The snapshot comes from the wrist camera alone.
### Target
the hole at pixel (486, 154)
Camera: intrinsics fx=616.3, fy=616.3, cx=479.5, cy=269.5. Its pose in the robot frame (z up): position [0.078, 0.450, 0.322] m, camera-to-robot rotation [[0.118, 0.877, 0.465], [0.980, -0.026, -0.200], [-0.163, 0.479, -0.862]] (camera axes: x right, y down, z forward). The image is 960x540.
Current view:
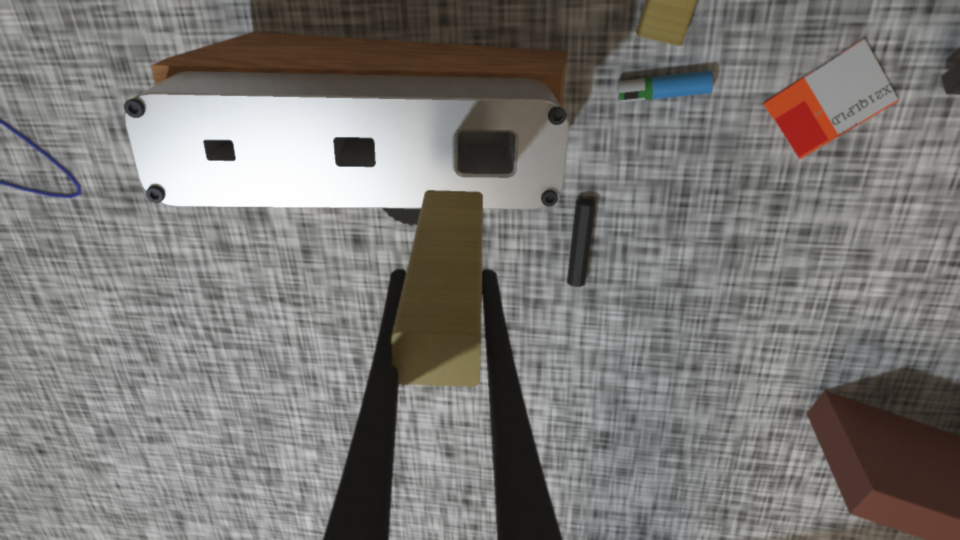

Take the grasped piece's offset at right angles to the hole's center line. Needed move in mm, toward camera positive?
12 mm

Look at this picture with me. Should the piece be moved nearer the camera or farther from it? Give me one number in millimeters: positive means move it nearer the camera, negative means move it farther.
+12 mm

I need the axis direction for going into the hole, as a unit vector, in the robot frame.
[-0.03, -0.21, -0.98]

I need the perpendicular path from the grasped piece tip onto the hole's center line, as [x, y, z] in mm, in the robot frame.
[-11.4, 14.2, -2.7]

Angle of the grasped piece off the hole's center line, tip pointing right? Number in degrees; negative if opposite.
+3

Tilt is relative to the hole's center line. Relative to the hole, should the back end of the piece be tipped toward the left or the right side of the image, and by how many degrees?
Toward the right side, 3 degrees

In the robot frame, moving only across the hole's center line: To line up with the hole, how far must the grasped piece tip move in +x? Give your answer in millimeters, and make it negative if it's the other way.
-11

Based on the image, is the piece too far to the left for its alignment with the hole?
Yes

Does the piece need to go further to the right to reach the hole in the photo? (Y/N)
Y

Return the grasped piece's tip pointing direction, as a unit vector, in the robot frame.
[-0.03, -0.15, -0.99]
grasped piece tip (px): (453, 211)
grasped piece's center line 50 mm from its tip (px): (445, 282)
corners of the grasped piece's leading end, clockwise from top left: (424, 189), (483, 191), (481, 231), (424, 229)
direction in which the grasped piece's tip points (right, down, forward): [0.01, -0.49, 0.87]
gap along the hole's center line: 23 mm
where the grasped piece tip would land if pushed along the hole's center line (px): (452, 186)
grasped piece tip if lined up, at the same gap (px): (490, 176)
